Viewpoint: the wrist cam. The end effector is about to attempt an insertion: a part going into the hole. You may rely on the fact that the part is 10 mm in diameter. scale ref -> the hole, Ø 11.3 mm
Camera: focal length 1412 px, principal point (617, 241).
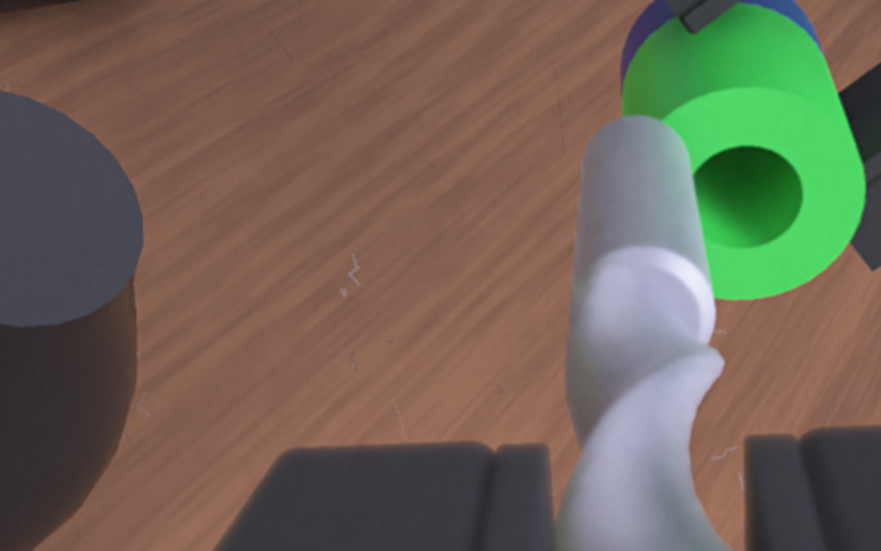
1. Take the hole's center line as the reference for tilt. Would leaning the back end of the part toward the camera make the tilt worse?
Yes
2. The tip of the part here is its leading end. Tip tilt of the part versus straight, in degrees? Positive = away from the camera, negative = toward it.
+11°
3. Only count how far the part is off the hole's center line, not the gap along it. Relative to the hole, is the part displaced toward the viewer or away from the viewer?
Toward the viewer
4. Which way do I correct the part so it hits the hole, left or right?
right
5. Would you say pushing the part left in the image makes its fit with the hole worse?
Yes
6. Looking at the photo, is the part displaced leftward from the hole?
Yes
